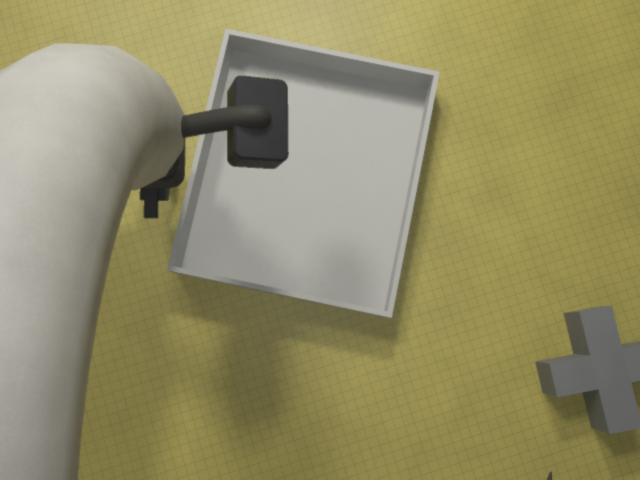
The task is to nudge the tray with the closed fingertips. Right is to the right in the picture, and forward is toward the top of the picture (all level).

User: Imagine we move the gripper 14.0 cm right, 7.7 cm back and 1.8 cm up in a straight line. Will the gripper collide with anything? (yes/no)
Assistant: yes
